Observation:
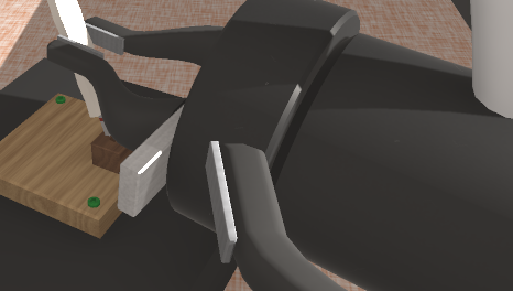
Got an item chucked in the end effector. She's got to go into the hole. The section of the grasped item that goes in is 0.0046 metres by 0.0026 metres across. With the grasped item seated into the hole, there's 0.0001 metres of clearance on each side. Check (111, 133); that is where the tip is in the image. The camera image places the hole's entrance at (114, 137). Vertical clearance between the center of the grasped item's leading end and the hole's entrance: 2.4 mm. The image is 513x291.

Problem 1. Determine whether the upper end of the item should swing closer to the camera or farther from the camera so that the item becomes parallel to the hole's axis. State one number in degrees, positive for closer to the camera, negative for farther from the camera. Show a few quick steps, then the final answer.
If it were straight, the item would be seen about 53° from end-on
It's seen about 74° from end-on
Its upper end leans 74 - 53 = 21° farther from the camera, so its tip points closer to the camera
=> 21
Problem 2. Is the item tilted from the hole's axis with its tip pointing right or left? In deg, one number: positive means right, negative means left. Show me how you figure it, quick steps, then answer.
Tip at (111, 133)
50 mm back along its center line: (62, 3)
If it were straight, that would be at (104, 8)
The difference has a component of 43.4 px left
At about 3.0 px/mm, that's 43.4 / 3.0 = 14.5 mm
Its upper end leans asin(14.5 / 50) = 17° that way, so its tip points right
=> 17
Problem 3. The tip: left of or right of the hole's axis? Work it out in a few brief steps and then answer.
Tip at (111, 133), hole at (114, 137)
Gap along the axis ≈ 2.4 mm
Pushed straight in, it lands at (111, 138)
Its miss has a component of 3.7 px left
Scale that way ≈ 2.68 px/mm
Offset = 3.7 / 2.68 = 1.4 mm
=> Left
